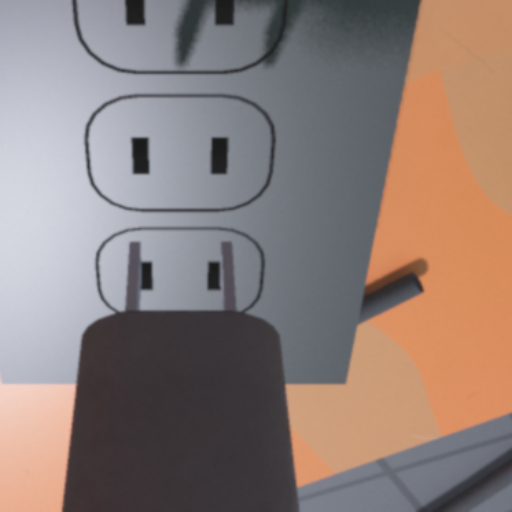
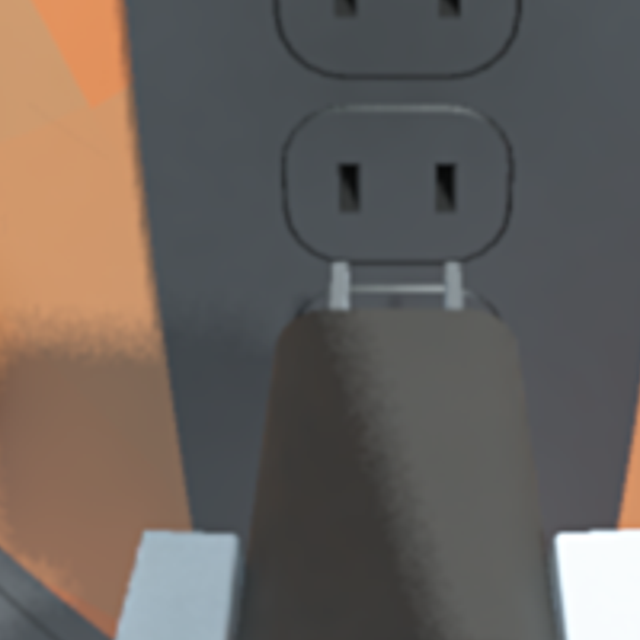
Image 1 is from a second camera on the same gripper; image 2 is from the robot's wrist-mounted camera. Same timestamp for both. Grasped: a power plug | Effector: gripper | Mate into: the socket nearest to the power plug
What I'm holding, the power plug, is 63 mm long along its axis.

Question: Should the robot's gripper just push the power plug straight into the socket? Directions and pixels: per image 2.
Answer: Yes. It's lined up and straight, so guide it straight in.

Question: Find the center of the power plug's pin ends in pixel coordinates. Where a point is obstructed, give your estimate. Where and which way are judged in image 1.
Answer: (180, 255)

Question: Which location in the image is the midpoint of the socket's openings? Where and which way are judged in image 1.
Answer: (180, 156)

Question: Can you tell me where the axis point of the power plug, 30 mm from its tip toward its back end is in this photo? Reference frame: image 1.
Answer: (180, 445)

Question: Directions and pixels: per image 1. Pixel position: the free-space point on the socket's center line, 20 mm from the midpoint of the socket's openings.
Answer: (179, 244)

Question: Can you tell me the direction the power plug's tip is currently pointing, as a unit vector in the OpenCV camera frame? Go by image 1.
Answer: [0.00, -0.62, 0.78]

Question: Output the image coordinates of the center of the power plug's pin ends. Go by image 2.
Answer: (396, 283)

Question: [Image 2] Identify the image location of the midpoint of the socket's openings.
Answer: (397, 188)

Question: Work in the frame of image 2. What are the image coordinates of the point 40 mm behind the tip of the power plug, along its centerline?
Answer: (396, 541)

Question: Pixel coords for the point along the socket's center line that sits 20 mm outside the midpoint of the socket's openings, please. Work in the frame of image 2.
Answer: (397, 274)

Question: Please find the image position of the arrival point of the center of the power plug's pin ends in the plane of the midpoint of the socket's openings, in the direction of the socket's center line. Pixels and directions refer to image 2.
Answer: (396, 188)

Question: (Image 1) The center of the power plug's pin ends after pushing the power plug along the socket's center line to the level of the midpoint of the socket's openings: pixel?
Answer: (180, 156)

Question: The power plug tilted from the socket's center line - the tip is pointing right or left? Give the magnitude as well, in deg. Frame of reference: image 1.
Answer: 0 deg
